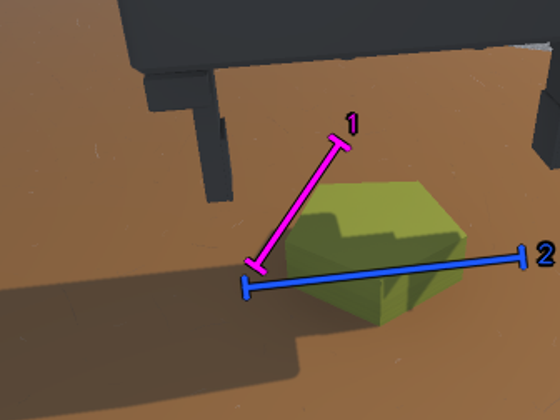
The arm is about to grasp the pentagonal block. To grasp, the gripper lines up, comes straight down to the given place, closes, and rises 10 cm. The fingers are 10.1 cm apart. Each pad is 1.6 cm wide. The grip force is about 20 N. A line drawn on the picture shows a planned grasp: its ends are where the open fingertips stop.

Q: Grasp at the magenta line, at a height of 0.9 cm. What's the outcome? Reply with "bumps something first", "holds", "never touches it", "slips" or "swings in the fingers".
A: never touches it
